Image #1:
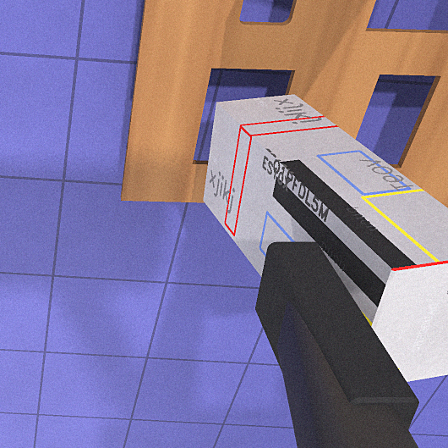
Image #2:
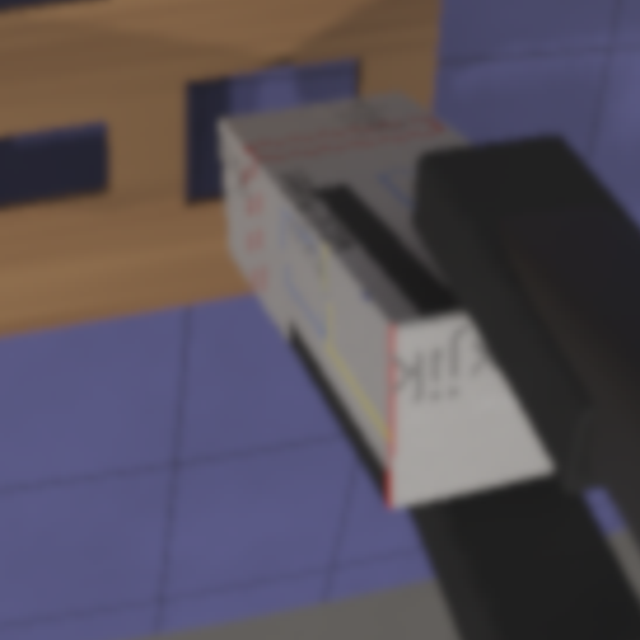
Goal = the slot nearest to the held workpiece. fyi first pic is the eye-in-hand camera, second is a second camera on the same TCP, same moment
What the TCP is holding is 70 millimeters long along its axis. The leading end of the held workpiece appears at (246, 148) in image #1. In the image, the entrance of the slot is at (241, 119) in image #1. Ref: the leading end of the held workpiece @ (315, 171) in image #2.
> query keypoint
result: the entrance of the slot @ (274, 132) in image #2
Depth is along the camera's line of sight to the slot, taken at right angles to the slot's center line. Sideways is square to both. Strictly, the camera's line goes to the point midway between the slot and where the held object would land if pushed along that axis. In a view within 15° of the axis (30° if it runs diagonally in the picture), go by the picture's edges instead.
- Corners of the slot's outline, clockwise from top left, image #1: (211, 67), (295, 70), (267, 166), (192, 164)
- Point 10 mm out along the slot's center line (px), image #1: (250, 138)
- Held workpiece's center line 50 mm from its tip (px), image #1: (358, 260)
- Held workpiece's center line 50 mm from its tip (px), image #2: (446, 313)
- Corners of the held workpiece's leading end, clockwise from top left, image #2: (222, 120), (396, 93), (400, 218), (232, 247)
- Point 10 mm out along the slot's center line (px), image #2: (297, 163)
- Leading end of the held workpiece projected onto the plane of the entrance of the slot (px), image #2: (287, 135)
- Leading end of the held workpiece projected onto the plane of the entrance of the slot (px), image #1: (236, 126)
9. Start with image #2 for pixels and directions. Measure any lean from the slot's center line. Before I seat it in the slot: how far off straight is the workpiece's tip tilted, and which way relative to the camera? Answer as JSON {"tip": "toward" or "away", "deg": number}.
{"tip": "away", "deg": 12}
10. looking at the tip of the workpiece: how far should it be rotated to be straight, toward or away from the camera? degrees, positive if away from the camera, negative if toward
-12°
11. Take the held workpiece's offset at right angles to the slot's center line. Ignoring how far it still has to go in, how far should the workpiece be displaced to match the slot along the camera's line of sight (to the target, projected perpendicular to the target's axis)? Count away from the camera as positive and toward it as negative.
-2.0 mm
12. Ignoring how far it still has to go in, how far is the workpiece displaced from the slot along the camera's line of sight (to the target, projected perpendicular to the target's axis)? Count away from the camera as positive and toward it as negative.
+2.0 mm
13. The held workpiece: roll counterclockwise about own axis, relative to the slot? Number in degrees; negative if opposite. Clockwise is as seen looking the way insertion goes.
2
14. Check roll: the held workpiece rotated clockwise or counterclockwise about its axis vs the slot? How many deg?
Counterclockwise, 2 deg
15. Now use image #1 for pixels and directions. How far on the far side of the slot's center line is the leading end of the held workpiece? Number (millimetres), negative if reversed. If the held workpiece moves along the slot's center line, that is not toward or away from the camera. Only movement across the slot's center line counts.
1.4
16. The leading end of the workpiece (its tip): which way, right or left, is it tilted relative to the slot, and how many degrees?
Left, 12°
